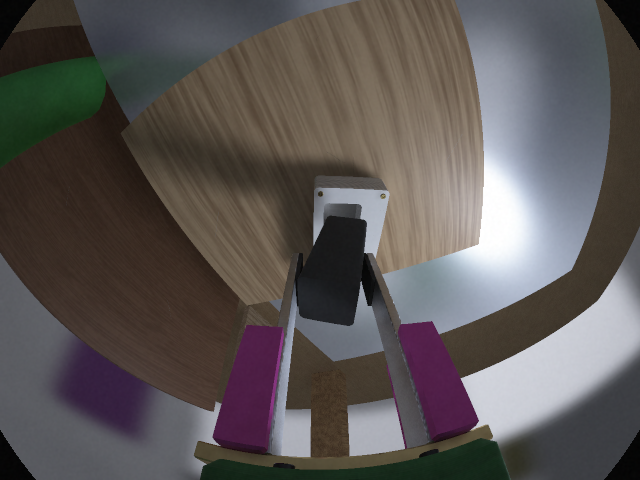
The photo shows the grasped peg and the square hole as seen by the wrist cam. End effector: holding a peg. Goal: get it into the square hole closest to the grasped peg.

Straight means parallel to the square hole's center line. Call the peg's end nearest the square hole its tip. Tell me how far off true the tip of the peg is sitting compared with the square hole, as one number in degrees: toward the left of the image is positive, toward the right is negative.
-11°

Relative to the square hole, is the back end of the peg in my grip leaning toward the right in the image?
No

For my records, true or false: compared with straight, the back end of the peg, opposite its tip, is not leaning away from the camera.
True

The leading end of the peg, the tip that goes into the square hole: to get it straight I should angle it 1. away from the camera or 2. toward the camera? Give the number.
2

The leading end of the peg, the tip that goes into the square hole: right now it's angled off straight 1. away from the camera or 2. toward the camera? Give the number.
1
